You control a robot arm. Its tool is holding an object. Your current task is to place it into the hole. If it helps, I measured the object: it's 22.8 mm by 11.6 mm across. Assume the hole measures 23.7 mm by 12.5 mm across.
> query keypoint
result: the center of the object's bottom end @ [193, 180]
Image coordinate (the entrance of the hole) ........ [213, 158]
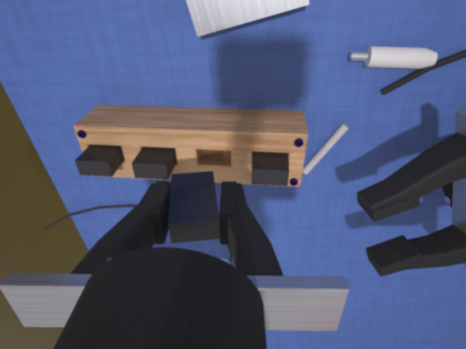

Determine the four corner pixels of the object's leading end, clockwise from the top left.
[171, 173], [213, 170], [213, 187], [173, 190]
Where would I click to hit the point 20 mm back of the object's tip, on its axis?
[194, 203]
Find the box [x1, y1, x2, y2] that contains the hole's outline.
[195, 150, 230, 167]
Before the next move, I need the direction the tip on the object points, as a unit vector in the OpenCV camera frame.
[-0.12, -0.56, 0.82]
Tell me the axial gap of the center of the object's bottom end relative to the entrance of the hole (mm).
40
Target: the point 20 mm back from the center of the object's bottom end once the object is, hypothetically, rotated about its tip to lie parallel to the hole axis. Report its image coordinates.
[185, 203]
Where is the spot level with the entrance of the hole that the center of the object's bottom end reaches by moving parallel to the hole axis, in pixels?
[205, 145]
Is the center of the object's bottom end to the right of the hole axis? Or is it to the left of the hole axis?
Left
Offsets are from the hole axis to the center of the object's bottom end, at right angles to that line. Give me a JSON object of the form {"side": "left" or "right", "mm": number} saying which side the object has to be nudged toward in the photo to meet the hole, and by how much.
{"side": "right", "mm": 8}
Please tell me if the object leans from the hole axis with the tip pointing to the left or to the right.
Left
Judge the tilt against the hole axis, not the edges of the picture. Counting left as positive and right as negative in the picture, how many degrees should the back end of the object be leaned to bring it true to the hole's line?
12°
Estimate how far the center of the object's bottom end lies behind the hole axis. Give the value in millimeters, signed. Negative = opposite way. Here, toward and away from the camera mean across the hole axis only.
-8
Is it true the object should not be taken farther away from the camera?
No
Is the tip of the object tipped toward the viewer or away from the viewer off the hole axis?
Away
